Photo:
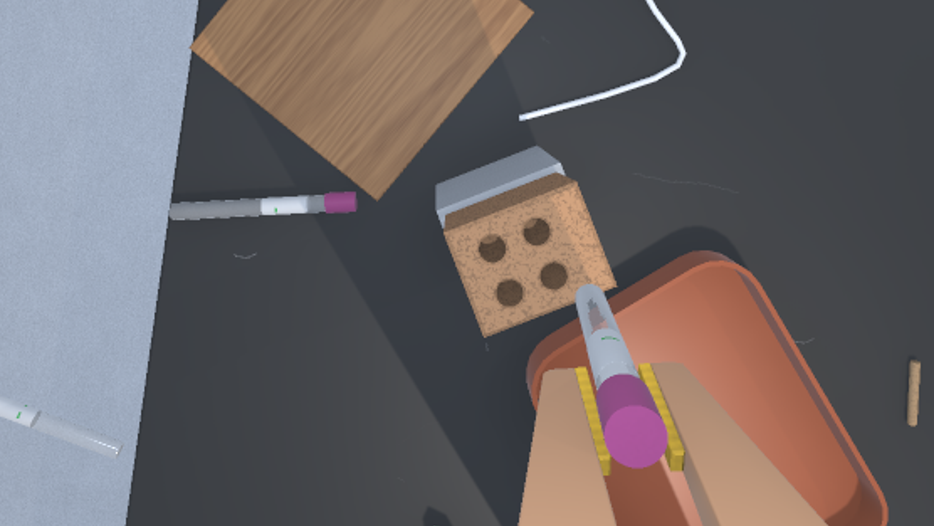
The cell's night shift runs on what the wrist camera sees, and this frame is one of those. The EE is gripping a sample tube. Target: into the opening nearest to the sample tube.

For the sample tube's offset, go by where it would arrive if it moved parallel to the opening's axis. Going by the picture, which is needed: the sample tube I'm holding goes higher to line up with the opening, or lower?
lower
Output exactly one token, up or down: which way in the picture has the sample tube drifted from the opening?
up
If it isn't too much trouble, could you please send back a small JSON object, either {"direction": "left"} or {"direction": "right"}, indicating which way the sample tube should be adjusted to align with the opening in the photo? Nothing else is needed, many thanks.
{"direction": "left"}
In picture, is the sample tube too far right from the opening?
Yes
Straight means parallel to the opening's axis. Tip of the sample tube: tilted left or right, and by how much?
Right by 5.8°
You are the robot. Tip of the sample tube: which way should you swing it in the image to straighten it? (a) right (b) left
b
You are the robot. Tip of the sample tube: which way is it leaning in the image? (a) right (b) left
a
